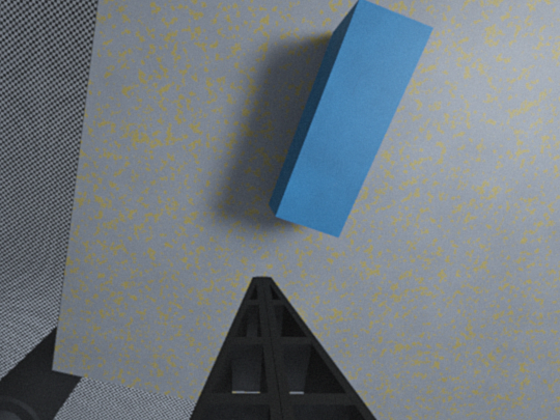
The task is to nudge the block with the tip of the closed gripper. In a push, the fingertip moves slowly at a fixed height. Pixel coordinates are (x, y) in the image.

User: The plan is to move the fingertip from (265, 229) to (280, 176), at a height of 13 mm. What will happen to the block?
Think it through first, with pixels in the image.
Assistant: In the image, it goes mostly up.
The center of mass is at (335, 132). Projected to the push's height, it's at (329, 133).
The push's line passes left of the center of mass.
Pushing up, left of the center of mass, turns it clockwise.
Answer: It slides, and turns clockwise by about 5° (seen from above).
